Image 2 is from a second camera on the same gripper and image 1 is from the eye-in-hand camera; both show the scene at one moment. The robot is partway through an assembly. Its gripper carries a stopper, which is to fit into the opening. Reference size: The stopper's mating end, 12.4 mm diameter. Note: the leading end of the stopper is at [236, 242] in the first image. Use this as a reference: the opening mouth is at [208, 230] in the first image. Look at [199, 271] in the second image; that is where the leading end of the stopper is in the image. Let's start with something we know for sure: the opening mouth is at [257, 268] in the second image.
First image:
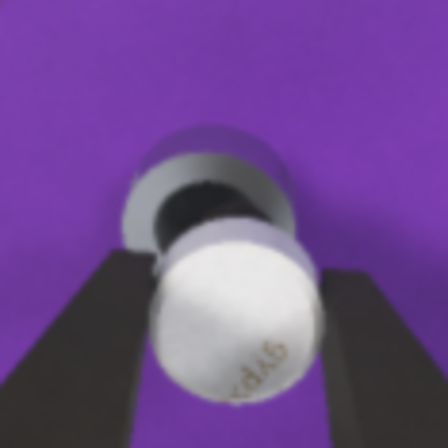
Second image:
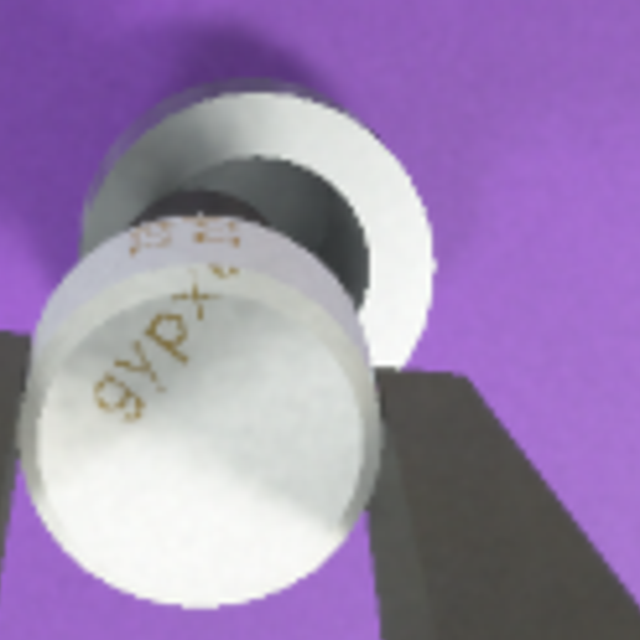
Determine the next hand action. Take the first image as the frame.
Swing the stopper's tail end 8.6° away from the camera, pivoting on its tip. Move the stopper 3 mm left. Then guide it straight in.
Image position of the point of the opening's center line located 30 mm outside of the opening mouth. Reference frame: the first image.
[188, 368]
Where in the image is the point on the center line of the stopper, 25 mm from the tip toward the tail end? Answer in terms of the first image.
[236, 325]
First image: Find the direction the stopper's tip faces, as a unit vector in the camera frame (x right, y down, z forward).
[0.00, -0.17, 0.98]
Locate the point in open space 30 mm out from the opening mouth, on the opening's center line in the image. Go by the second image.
[299, 381]
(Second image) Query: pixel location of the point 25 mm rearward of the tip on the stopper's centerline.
[200, 438]
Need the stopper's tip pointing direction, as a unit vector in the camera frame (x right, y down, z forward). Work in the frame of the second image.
[0.00, -0.17, 0.98]
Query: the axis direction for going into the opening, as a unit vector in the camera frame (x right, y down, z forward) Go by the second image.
[-0.05, -0.03, 1.00]
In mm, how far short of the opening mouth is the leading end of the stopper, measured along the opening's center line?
2 mm
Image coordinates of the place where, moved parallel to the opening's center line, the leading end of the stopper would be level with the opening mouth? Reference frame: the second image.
[198, 264]
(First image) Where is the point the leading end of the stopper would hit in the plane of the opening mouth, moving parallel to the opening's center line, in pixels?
[237, 233]
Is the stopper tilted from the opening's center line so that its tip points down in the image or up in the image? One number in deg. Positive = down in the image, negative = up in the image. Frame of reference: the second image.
-8.3
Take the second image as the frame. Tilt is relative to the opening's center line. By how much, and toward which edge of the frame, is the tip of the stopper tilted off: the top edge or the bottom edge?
8.3° toward the top edge
